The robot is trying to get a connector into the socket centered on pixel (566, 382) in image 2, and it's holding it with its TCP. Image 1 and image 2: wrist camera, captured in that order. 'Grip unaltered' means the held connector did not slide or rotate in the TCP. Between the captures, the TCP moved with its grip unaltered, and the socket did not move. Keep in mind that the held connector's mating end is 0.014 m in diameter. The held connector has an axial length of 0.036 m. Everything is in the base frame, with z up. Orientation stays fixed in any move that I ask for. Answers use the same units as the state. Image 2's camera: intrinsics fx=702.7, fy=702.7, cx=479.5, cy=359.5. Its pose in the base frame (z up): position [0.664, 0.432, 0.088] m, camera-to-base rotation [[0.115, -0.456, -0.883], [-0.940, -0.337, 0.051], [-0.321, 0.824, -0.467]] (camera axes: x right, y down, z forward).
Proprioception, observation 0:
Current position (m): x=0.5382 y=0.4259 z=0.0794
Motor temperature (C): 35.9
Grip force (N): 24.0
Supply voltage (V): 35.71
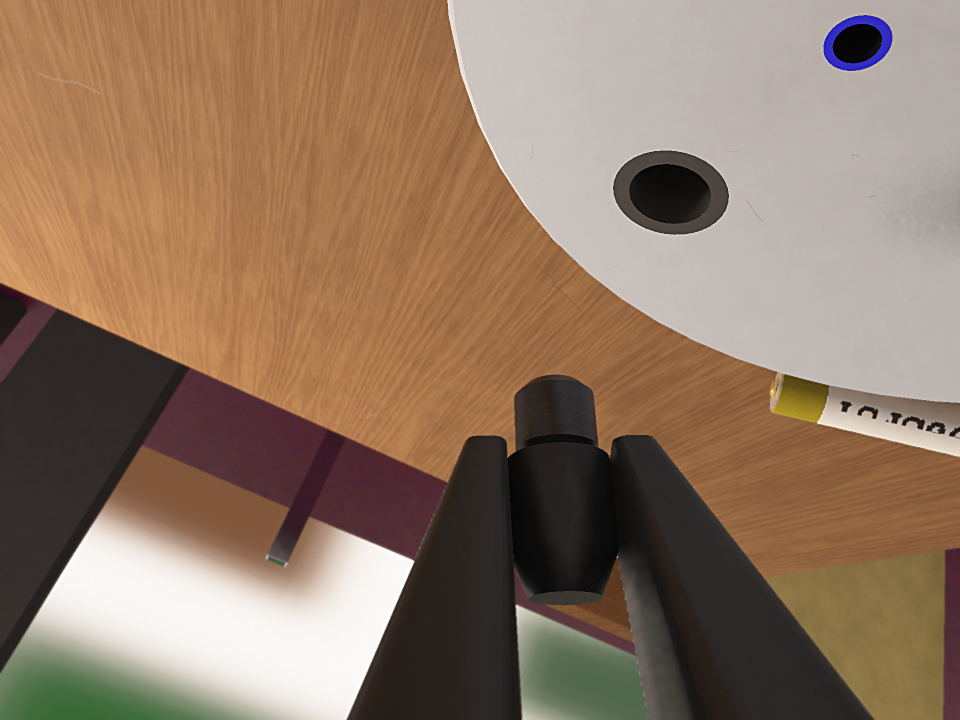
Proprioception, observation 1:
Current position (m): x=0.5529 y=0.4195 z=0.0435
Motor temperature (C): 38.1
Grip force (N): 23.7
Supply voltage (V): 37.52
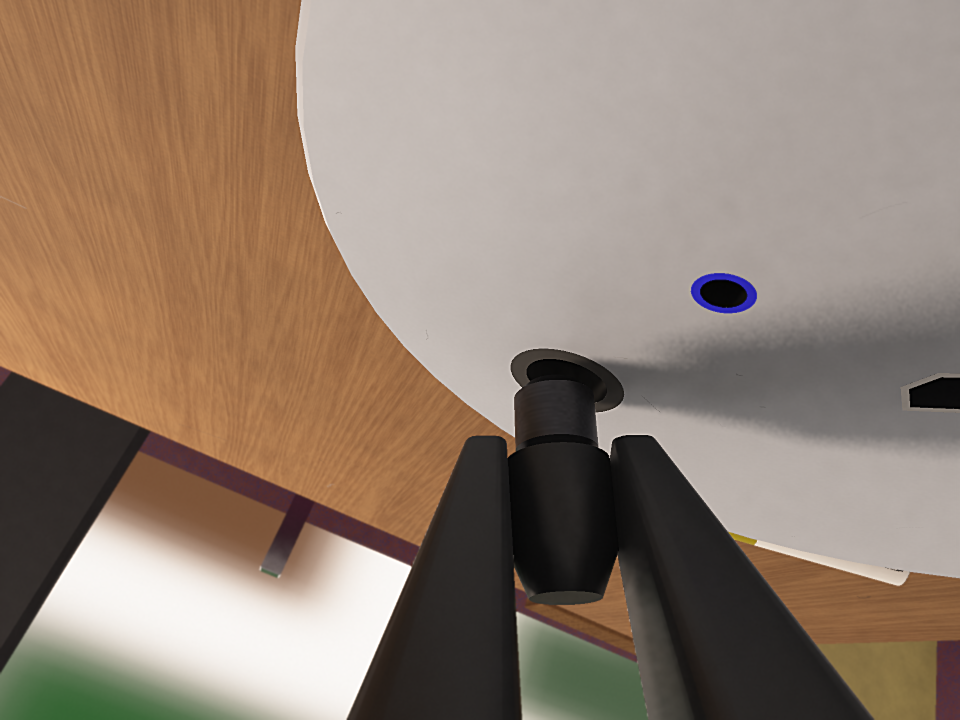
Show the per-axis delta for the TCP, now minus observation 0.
x=0.0147 y=-0.0064 z=-0.0359
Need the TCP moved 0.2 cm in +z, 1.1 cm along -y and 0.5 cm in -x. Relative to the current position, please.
x=-0.0050 y=-0.0110 z=0.0020
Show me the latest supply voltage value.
37.52 V
